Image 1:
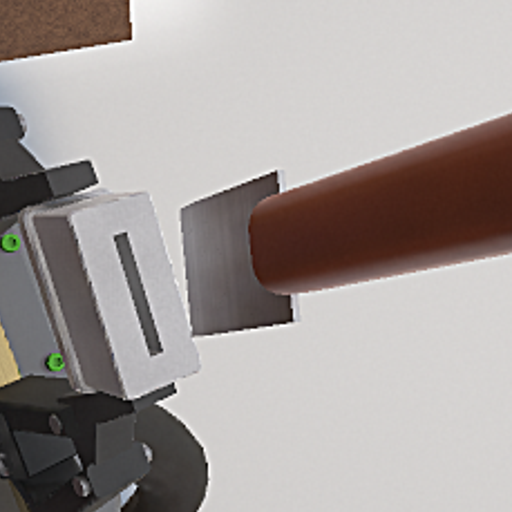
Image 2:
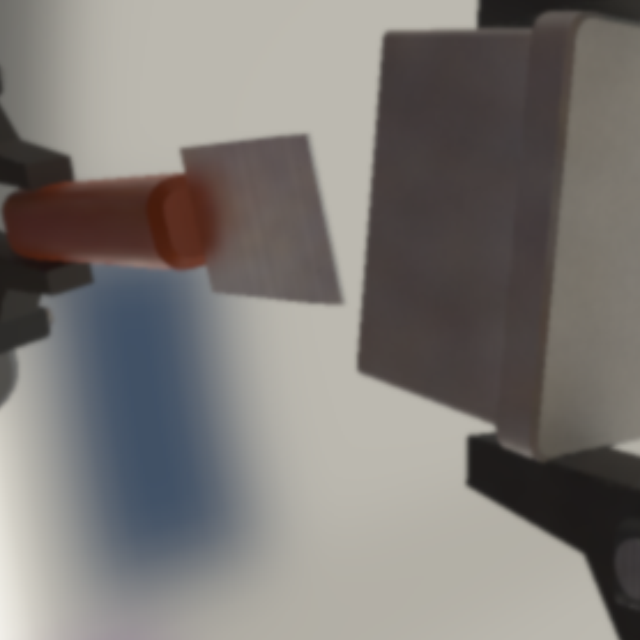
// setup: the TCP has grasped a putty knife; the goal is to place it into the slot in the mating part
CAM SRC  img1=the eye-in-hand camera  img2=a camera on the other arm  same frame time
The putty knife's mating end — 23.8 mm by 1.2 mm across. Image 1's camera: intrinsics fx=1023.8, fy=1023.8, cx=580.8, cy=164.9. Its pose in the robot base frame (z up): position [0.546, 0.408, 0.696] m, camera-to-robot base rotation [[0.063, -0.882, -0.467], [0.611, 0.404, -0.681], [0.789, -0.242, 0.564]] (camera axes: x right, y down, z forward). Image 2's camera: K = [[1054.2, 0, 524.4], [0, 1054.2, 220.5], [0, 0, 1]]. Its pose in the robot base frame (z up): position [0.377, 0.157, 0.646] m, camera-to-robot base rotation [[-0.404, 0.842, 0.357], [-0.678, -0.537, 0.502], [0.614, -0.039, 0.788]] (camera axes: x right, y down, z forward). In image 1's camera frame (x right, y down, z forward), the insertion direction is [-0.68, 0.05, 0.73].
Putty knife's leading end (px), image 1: x=187, y=272
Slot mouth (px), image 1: x=138, y=294
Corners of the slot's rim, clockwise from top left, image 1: x=112, y=235, x=126, y=231, x=163, y=352, x=150, y=357
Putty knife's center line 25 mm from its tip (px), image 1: x=248, y=256
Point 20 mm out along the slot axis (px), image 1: x=177, y=299
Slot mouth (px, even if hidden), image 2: x=423, y=205
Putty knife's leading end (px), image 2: x=326, y=220
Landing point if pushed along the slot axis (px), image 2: x=434, y=243
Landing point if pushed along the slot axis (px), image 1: x=142, y=269
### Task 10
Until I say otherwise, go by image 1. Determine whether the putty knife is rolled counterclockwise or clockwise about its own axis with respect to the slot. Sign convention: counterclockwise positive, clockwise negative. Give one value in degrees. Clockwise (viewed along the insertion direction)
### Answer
-14
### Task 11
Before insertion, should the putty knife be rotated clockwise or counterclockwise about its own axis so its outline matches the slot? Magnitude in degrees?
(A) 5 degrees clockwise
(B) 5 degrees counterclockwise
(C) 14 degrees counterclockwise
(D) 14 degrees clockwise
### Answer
C
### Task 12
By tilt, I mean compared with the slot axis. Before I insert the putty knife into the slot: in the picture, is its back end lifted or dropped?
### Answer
Lifted
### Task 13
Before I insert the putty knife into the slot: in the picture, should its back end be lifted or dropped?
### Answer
Dropped
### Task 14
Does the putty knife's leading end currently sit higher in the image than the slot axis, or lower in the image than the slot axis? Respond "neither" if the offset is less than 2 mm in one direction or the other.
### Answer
Higher
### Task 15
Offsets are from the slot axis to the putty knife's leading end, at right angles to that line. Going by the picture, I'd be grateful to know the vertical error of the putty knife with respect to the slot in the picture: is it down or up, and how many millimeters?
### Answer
Up, 5.0 mm
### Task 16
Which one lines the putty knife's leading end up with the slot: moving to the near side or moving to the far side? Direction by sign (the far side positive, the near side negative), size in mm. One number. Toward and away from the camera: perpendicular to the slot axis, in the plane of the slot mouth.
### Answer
0.0
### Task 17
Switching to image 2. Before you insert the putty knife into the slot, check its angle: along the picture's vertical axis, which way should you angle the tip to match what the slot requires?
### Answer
Down
